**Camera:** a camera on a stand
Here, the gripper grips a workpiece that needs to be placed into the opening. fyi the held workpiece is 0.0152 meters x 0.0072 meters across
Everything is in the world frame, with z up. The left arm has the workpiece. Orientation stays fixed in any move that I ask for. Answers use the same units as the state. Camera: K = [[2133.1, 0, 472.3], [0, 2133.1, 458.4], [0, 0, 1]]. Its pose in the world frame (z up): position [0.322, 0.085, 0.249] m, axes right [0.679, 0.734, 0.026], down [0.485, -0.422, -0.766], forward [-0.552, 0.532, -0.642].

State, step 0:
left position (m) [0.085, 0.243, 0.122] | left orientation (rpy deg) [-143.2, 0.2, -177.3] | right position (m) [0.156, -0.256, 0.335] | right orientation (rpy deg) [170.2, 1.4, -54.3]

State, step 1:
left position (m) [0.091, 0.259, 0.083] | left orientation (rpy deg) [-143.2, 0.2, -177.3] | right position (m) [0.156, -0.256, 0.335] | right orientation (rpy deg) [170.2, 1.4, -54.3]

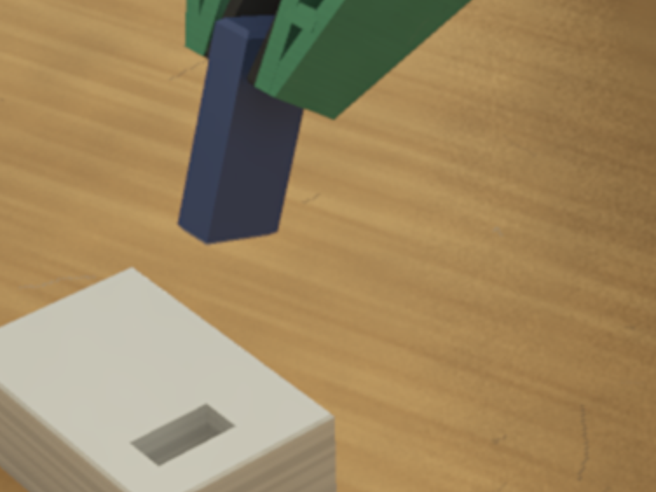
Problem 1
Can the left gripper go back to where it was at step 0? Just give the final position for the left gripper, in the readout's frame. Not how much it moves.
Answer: [0.085, 0.243, 0.122]
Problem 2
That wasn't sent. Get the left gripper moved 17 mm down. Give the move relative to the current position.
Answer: [0.000, 0.000, -0.017]
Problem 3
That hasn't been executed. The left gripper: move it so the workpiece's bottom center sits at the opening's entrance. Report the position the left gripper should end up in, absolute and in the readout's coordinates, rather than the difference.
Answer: [0.088, 0.249, 0.045]
